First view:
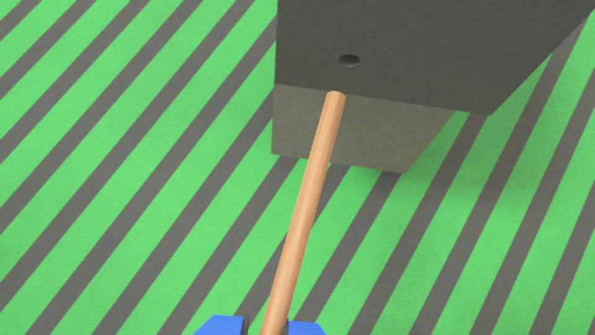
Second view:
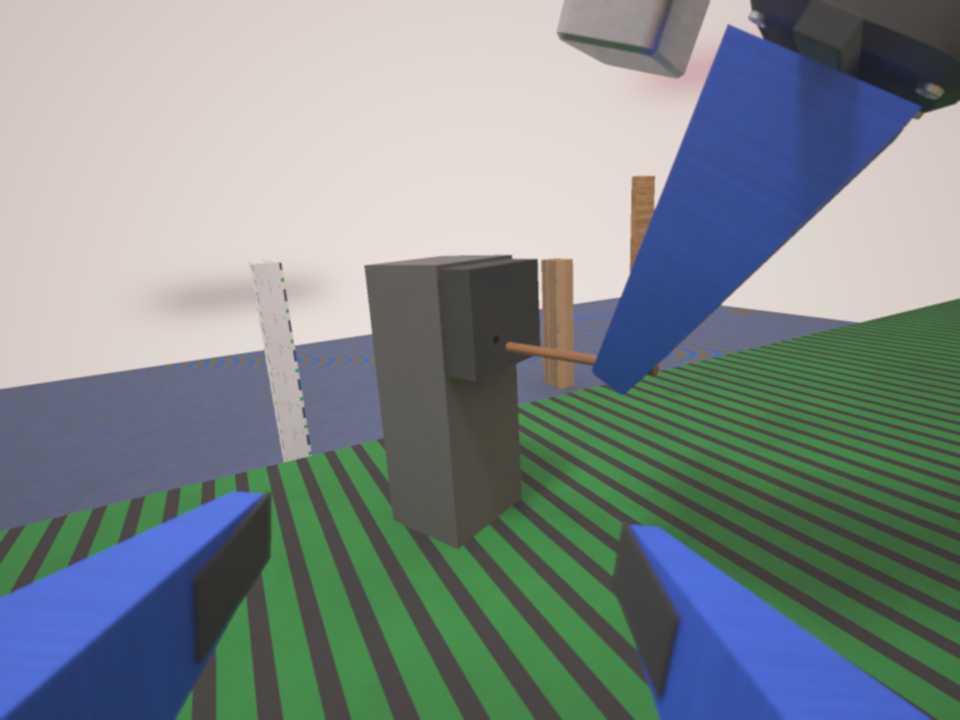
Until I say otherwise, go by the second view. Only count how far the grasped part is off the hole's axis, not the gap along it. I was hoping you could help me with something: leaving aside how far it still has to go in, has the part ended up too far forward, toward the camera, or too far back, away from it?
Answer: forward

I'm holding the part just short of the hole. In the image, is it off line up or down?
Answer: down

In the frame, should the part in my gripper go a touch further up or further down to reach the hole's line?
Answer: up

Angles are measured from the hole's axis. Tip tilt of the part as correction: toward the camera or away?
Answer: As correction, the tip should be tilted 8° toward the camera.

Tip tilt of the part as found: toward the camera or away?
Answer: As found, the tip is tilted 8° away from the camera.
